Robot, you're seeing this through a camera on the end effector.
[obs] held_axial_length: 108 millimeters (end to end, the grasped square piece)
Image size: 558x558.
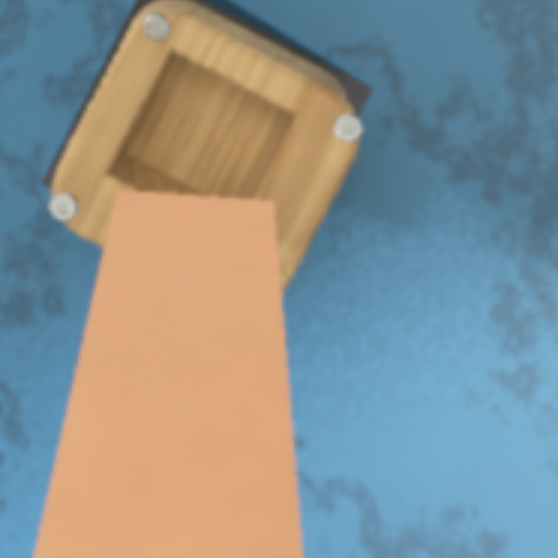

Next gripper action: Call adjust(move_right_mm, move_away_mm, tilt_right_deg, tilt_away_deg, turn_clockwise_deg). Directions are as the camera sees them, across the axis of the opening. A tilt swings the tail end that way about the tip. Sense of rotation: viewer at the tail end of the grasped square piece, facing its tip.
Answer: adjust(1.0, -11.6, 0, -8, 23)
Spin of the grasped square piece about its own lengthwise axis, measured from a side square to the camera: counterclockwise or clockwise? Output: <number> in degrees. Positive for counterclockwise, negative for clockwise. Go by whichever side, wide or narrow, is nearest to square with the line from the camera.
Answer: 0
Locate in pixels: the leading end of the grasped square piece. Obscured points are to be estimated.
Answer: (190, 264)
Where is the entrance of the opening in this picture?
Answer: (201, 146)
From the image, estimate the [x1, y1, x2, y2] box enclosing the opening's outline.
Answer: [106, 51, 296, 240]
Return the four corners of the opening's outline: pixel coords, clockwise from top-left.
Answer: (171, 51), (296, 116), (231, 240), (106, 176)
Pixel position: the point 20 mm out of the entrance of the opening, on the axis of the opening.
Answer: (200, 174)
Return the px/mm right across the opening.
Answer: 4.2
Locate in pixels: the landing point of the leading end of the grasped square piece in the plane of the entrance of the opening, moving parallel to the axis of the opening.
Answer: (194, 194)
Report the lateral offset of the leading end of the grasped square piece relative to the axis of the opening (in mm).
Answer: 11.7 mm
